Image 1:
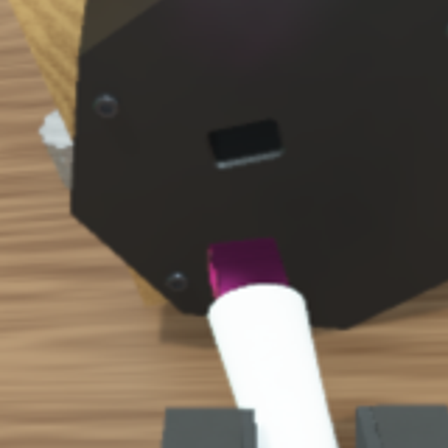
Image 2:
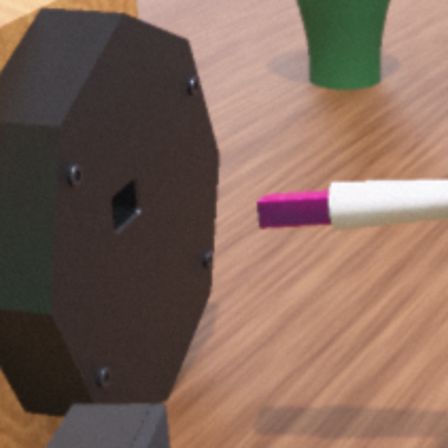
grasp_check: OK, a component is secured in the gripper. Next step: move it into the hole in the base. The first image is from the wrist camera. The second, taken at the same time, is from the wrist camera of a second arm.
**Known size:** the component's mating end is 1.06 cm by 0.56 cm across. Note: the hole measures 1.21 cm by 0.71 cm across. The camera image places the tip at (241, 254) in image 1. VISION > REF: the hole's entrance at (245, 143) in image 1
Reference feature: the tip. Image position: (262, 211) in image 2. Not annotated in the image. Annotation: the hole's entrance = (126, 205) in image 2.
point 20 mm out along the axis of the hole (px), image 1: (246, 221)
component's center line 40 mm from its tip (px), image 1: (289, 431)
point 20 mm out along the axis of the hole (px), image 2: (219, 214)
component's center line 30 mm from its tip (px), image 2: (412, 201)
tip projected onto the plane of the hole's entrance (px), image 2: (124, 198)
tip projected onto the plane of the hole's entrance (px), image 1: (239, 137)

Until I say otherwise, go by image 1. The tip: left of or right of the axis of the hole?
left

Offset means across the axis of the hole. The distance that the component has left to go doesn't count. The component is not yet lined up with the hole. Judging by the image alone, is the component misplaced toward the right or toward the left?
Toward the left

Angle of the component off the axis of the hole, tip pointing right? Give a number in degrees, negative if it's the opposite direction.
-9

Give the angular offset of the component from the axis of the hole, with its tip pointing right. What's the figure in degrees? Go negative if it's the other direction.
-9

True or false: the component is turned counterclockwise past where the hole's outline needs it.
False

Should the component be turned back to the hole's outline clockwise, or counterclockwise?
counterclockwise

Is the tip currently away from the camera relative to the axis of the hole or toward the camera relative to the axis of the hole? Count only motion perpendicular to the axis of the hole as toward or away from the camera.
toward

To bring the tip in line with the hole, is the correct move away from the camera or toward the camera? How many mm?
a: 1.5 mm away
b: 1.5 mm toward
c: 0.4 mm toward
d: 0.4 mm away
a

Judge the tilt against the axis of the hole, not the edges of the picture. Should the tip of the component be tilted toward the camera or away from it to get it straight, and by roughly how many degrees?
Toward the camera, 7°

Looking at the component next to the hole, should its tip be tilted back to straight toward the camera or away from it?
Its tip should be tilted back toward the camera.

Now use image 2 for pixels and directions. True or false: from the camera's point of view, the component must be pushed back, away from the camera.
True

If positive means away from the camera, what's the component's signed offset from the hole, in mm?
-1.2 mm
